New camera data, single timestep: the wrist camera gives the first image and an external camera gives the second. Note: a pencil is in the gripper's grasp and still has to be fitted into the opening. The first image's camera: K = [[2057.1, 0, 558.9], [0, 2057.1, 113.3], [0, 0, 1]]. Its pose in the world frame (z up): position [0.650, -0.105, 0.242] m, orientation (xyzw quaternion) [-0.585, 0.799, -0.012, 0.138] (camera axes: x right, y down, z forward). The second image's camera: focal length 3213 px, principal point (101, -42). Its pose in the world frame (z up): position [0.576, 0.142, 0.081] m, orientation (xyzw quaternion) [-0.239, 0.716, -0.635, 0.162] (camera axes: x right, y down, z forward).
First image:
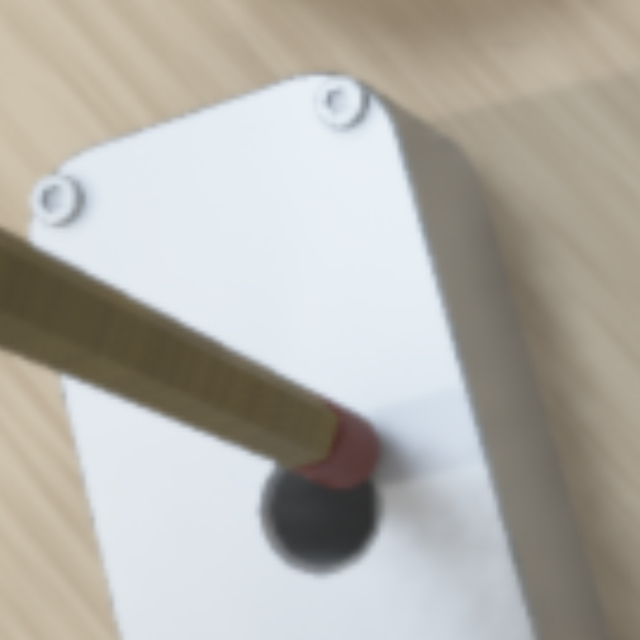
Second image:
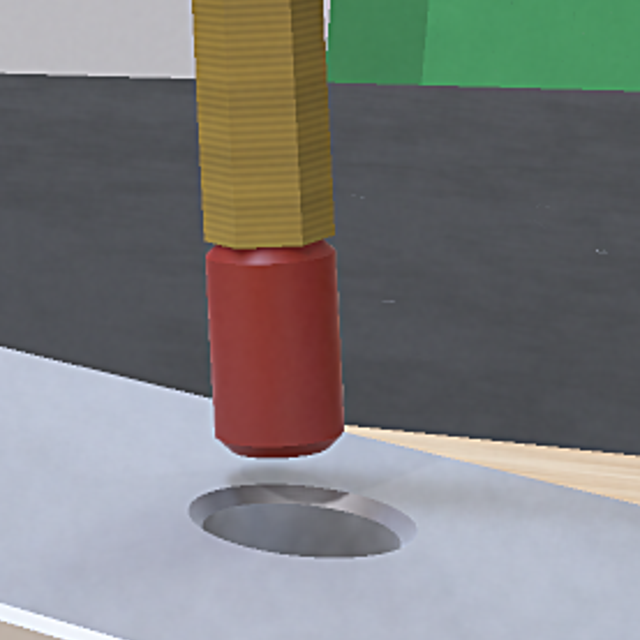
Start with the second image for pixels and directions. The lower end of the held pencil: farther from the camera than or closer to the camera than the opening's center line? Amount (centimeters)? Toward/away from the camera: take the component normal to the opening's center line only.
0.71 cm farther
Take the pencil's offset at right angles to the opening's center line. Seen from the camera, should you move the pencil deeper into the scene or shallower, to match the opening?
Shallower
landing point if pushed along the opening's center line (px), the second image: (277, 484)
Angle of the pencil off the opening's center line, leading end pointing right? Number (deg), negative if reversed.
8
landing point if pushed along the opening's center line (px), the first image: (353, 451)
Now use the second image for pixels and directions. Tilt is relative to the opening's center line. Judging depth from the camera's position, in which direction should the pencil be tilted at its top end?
Toward the camera's position
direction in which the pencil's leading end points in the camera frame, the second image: [0.05, 1.00, 0.07]
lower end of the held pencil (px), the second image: (280, 447)
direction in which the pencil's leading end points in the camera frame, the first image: [0.25, 0.31, 0.92]
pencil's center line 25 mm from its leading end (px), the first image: (260, 410)
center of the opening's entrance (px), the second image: (302, 519)
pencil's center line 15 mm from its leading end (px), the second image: (268, 221)
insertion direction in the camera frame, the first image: [0.21, 0.18, 0.96]
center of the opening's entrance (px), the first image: (321, 508)
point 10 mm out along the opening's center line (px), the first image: (291, 509)
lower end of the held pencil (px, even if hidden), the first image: (347, 451)
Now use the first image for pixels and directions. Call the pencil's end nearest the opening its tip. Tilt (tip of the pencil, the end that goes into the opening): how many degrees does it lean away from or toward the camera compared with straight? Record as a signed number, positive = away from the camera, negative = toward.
-3°
